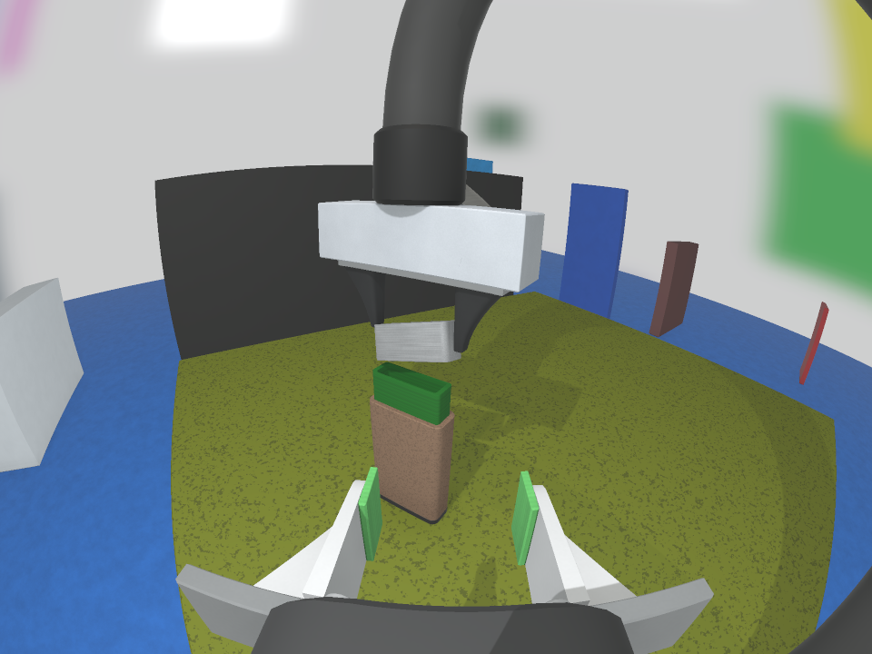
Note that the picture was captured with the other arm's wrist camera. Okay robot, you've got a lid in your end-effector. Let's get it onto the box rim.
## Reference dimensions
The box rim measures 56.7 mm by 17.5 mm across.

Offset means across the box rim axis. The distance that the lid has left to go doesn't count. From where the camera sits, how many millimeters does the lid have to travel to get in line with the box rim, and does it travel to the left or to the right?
4.4 mm, to the left
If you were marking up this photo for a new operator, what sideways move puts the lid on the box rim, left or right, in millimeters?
Left, 4.4 mm
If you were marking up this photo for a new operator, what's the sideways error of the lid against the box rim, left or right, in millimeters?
Right, 4.4 mm
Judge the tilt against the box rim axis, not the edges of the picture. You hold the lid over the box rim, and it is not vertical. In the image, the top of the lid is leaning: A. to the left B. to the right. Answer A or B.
A
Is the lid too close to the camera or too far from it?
Too far
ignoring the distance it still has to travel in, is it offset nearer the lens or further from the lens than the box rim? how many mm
further from the lens, 5.4 mm
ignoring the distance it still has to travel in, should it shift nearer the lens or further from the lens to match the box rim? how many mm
nearer the lens, 5.4 mm
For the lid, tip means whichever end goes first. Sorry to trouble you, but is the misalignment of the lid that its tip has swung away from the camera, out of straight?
No
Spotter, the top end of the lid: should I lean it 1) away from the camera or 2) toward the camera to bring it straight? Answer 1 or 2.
2
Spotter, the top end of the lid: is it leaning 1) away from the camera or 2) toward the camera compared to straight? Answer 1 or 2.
1
